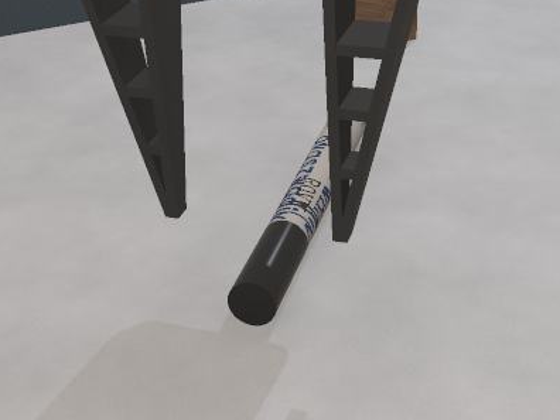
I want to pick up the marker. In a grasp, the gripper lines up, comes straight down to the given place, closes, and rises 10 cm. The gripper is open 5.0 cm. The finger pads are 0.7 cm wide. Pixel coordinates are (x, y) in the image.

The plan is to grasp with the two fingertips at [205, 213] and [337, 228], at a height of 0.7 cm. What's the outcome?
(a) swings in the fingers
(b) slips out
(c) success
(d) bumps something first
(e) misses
c
